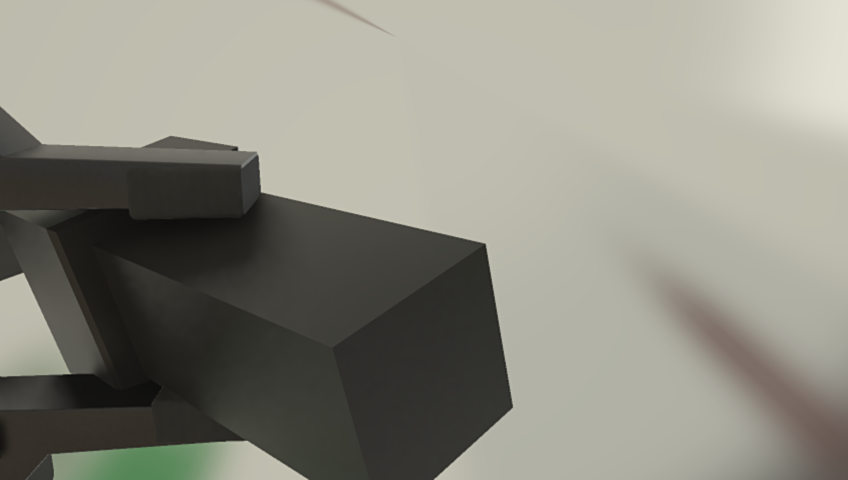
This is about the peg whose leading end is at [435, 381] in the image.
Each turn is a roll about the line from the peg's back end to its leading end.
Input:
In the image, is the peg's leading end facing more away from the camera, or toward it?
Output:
toward
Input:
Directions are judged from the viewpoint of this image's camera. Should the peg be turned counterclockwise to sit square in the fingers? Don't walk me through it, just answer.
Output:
no
